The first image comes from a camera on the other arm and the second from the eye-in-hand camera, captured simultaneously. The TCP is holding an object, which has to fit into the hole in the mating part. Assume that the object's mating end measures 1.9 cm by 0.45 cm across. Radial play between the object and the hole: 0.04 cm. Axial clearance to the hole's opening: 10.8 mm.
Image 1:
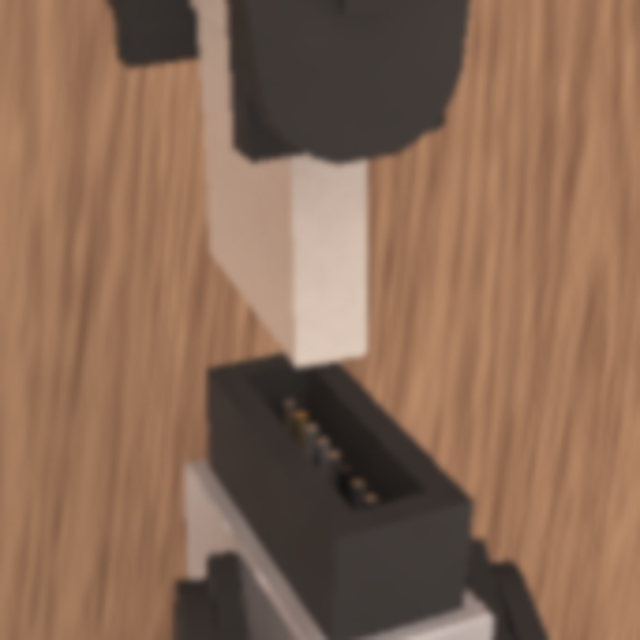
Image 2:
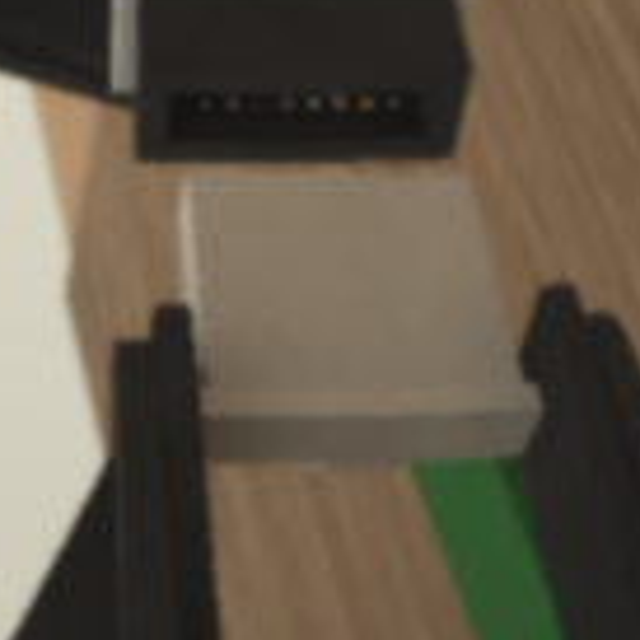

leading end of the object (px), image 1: (281,302)
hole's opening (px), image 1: (328,429)
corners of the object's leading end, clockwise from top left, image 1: (210,256), (270,247), (367,357), (295,370)
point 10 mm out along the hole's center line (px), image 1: (329,303)
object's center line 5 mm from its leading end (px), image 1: (279,232)
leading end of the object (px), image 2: (322,193)
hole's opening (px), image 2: (302,118)
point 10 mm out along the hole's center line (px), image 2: (316,218)
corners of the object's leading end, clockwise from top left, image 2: (186,167), (466,170), (450,215), (177,212)
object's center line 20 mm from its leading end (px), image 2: (365,433)
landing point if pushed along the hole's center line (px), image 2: (307,84)
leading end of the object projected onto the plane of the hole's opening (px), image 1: (282,440)
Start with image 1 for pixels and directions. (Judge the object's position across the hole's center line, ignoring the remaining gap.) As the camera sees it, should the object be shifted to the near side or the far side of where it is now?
the far side
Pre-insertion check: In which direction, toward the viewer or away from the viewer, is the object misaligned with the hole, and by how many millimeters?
Toward the viewer, 1 mm
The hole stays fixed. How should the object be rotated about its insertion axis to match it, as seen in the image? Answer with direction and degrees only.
counterclockwise 4 degrees
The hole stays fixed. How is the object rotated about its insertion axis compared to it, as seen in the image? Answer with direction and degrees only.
clockwise 4 degrees
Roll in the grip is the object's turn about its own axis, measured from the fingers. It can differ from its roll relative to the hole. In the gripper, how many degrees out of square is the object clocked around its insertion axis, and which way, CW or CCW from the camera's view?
4° CW
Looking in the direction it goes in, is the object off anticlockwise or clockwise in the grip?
clockwise
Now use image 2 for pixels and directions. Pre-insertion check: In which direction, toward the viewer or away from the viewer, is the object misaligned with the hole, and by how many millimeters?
Toward the viewer, 3 mm
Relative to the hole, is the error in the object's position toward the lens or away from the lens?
Toward the lens
